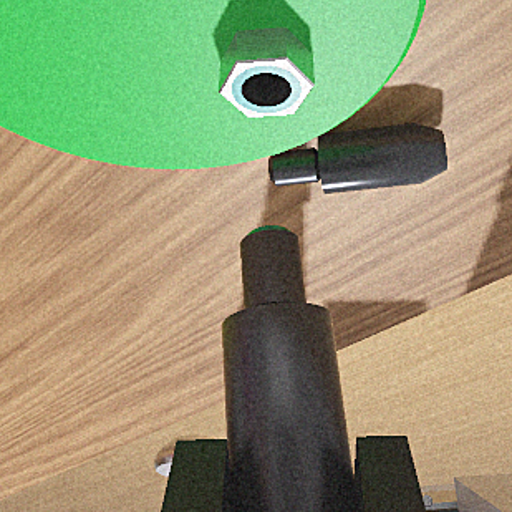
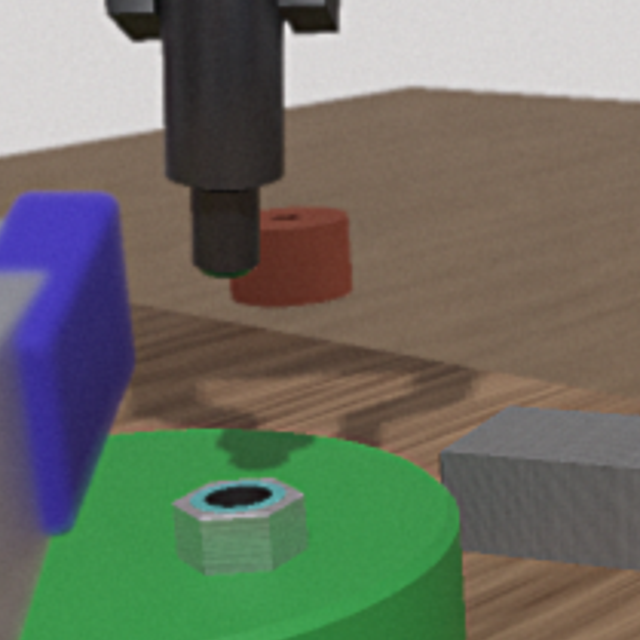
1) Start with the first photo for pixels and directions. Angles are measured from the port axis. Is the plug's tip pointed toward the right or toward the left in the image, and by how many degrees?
Toward the left, 5°

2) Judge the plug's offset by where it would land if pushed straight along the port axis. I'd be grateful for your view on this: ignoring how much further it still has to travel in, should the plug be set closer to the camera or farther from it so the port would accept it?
farther

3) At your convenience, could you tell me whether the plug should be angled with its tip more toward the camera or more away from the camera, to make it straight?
Away
